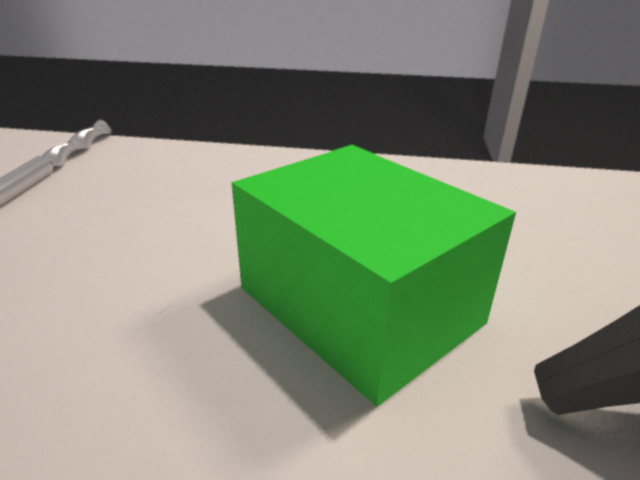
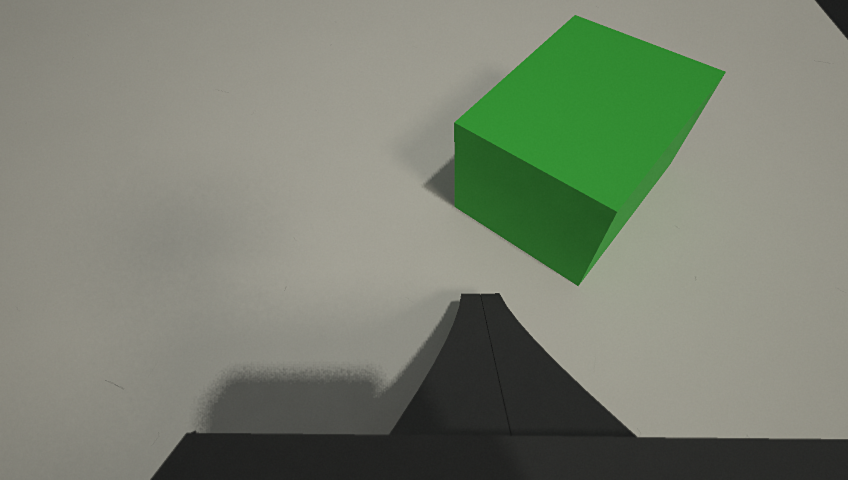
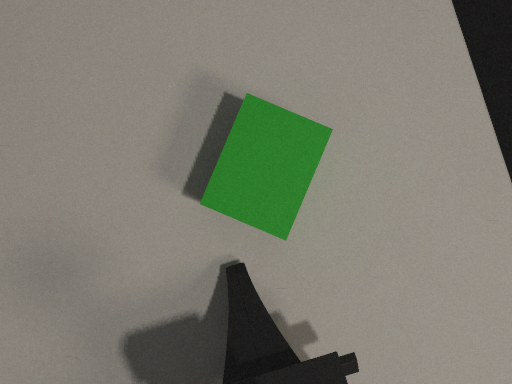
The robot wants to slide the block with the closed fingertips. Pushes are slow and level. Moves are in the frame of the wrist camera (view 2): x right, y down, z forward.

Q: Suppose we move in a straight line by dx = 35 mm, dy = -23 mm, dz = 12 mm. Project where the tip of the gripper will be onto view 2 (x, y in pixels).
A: (568, 237)

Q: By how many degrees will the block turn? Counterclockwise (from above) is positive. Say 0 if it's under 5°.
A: 12

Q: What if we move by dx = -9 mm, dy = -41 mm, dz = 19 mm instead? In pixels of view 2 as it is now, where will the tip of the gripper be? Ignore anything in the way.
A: (450, 192)
